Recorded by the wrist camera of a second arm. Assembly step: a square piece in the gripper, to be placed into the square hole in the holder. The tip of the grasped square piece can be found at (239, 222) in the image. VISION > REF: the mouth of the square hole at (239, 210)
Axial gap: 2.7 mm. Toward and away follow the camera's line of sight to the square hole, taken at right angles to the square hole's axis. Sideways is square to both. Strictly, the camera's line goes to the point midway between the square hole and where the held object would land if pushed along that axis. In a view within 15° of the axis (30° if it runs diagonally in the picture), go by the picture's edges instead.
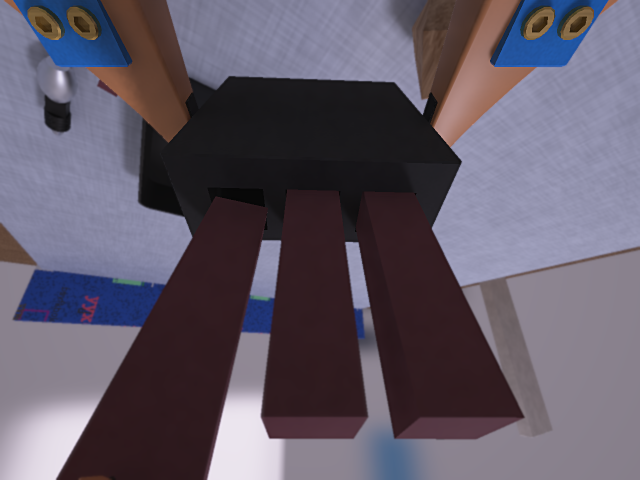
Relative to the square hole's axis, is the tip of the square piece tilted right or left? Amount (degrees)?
2° right
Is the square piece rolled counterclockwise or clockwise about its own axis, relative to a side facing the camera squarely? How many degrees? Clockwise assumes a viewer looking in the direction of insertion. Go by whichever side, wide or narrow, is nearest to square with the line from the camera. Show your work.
Across its tip, its midline runs from (214, 217) to (264, 227)
Square to the camera, that would run from (215, 214) to (263, 231)
So it's rolled about 10° counterclockwise
Answer: 10° counterclockwise
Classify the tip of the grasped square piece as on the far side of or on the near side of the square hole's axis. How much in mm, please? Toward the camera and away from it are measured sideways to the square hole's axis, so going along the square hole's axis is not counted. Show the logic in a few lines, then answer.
Tip at (239, 222), square hole at (239, 210)
Gap along the axis ≈ 2.7 mm
Pushed straight in, it lands at (241, 216)
Its miss has a component of 5.4 px to the far side
Scale that way ≈ 2.8 px/mm
Offset = 5.4 / 2.8 = 1.9 mm
Answer: 1.9 mm to the far side
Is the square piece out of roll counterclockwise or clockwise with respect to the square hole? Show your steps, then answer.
Across its tip, its midline runs from (214, 217) to (264, 227)
Matched to the square hole, that would run from (215, 222) to (264, 223)
So it's rolled about 13° clockwise
Answer: Clockwise
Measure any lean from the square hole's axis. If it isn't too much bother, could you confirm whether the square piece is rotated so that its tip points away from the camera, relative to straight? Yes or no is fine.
Yes
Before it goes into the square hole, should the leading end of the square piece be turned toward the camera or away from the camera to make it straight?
toward
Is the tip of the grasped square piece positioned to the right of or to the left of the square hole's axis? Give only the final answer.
Right
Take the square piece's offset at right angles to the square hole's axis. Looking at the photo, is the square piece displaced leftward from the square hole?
No
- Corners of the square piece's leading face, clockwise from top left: (215, 196), (268, 207), (261, 245), (213, 236)
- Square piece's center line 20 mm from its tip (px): (219, 277)
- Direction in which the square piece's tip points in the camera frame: [-0.01, -0.62, 0.78]
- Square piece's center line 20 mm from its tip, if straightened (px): (221, 283)
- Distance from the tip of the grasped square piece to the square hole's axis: 2.2 mm
